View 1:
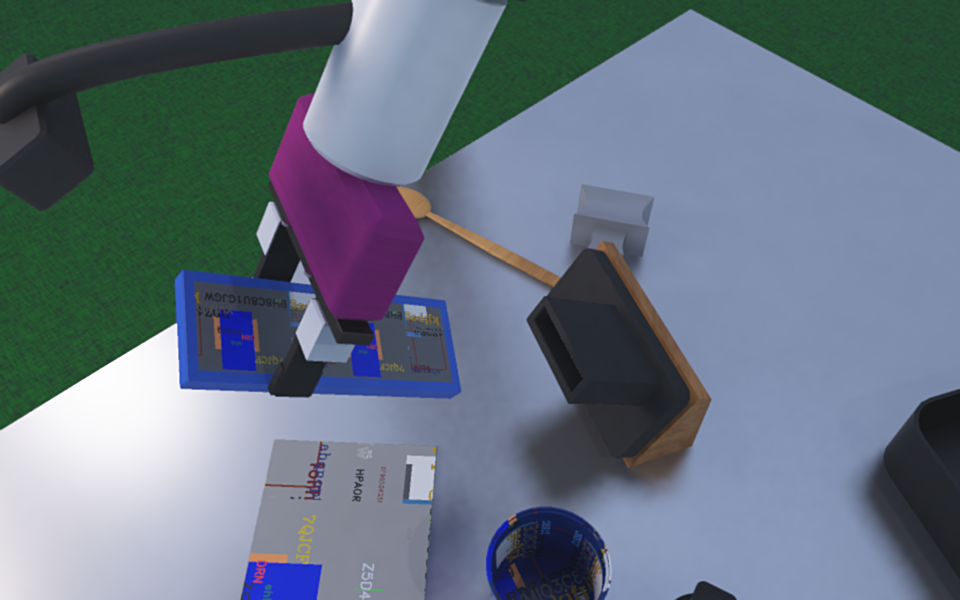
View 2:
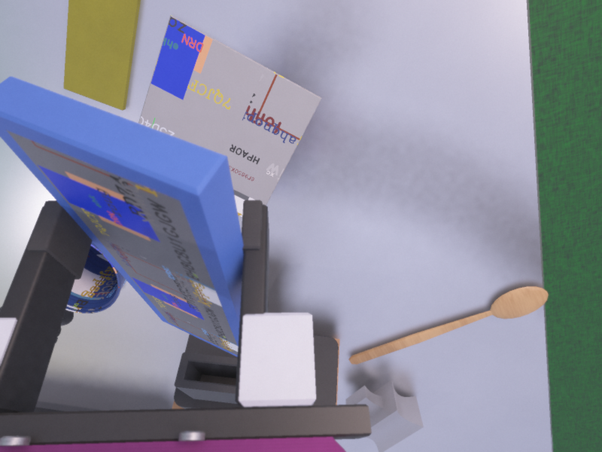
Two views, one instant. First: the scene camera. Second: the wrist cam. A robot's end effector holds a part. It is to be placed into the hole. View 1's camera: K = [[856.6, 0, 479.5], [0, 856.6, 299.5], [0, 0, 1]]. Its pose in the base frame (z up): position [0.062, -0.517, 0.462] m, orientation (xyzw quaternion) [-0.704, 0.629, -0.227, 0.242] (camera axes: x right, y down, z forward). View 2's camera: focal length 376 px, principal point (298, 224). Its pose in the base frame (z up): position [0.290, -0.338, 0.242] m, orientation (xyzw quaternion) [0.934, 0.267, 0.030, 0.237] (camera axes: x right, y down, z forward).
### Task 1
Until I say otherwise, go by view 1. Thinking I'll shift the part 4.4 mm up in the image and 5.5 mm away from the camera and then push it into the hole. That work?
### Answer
No. That move goes the wrong way. Twist the part 18.0° counterclockwise, as seen from its tail end. Move the part 4.4 mm up in the image and 5.5 mm toward the camera. Then guide it straight in.
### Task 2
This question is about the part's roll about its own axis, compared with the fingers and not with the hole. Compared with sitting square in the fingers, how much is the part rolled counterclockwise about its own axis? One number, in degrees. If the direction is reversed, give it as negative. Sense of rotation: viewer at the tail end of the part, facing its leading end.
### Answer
-25.2
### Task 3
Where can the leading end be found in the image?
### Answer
(449, 348)
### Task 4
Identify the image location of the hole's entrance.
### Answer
(556, 348)
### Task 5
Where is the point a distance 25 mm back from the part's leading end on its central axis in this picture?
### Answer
(407, 345)
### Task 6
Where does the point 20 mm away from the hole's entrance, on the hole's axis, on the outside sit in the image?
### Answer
(528, 346)
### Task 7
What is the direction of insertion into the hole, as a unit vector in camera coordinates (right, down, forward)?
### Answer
[0.80, 0.09, 0.59]
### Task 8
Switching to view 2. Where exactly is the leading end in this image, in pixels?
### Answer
(211, 333)
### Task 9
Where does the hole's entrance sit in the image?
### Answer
(225, 374)
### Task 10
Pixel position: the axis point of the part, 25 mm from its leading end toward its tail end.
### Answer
(202, 317)
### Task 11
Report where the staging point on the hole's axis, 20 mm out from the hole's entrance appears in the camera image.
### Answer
(221, 368)
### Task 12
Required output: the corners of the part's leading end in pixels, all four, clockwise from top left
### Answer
(174, 306), (259, 346), (251, 362), (164, 320)
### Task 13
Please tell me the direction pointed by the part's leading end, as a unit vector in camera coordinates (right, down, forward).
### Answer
[-0.04, 0.52, 0.85]
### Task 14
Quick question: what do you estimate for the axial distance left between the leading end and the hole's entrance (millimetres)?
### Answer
68.2
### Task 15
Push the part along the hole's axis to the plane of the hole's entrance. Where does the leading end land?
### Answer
(228, 362)
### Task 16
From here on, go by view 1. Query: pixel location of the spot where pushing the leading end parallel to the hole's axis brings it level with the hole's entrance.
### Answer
(549, 356)
